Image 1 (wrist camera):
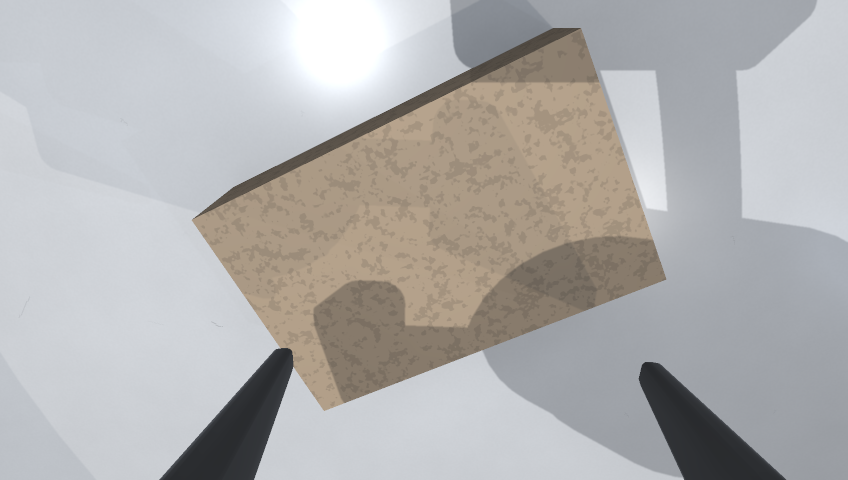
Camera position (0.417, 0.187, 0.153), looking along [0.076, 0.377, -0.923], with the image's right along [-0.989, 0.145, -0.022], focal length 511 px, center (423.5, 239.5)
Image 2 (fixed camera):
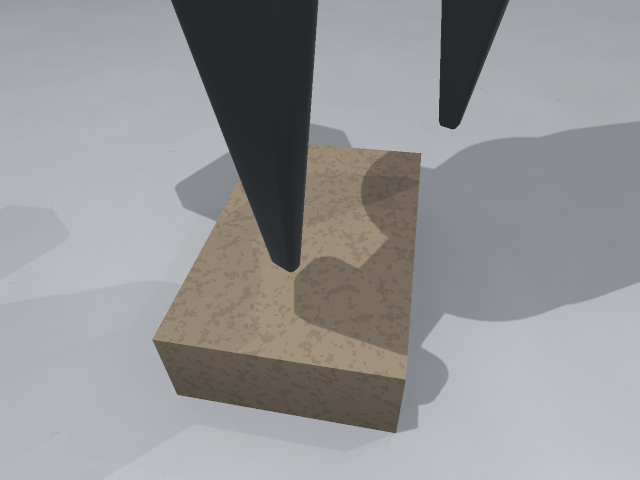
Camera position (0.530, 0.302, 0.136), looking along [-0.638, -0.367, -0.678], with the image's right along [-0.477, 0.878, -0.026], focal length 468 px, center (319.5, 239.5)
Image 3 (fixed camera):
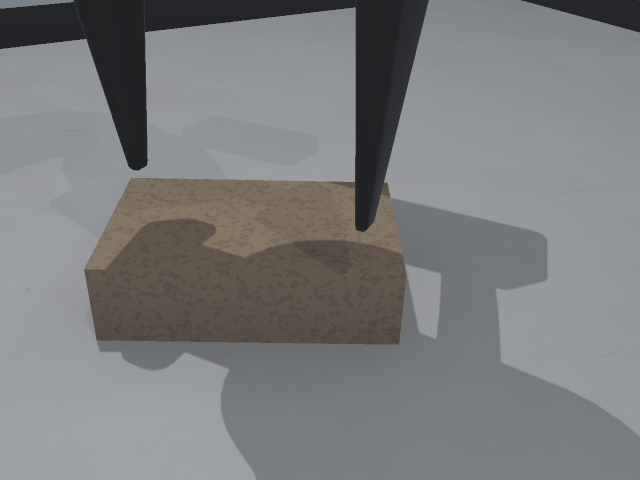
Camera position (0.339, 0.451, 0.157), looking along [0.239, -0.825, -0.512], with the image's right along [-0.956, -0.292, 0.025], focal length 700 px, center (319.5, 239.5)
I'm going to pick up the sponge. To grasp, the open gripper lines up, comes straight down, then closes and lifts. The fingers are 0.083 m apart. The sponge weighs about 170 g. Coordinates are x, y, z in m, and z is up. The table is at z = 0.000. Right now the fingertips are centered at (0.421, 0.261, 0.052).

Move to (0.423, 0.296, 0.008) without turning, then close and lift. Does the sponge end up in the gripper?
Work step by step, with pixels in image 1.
Open fingertips: (344, 366) and (584, 375)
Their height above the table: 0.008 m
Way in: a finger hits the sponge at (332, 403).
Answer: No

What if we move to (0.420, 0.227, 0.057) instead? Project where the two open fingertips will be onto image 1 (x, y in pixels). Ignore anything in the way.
(249, 234) and (657, 248)

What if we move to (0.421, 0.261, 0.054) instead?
(290, 364) and (643, 377)
